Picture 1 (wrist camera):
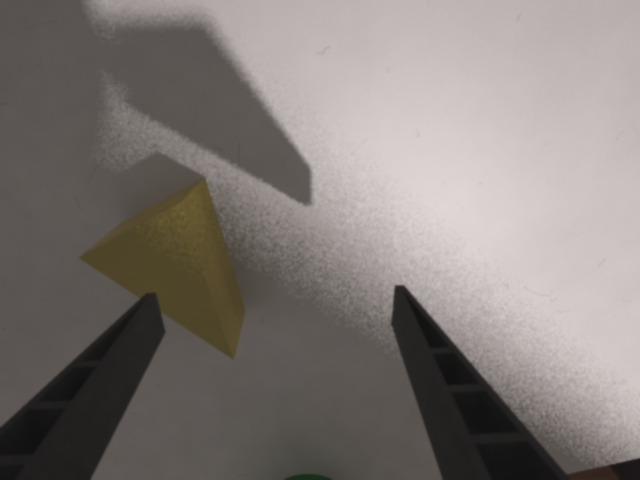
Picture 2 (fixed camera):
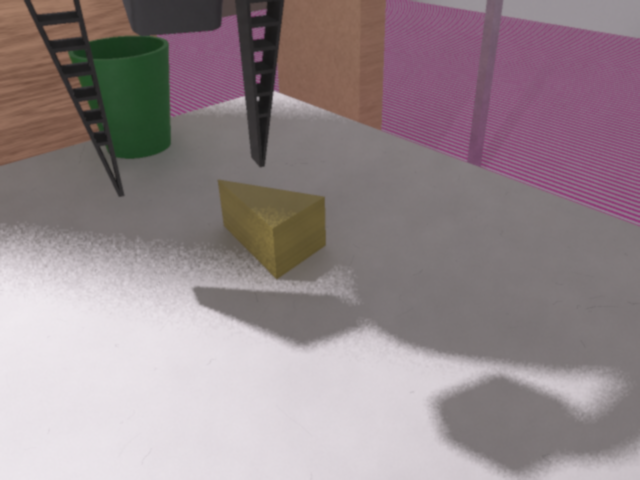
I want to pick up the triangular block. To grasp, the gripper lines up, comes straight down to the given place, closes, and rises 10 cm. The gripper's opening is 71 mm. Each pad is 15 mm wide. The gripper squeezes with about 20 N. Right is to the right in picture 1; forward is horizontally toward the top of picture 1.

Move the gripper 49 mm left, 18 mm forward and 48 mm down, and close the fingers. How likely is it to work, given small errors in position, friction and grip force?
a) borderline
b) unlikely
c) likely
a

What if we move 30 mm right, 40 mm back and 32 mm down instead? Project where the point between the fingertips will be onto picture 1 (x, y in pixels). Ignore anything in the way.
(355, 339)

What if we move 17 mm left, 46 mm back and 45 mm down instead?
(253, 332)
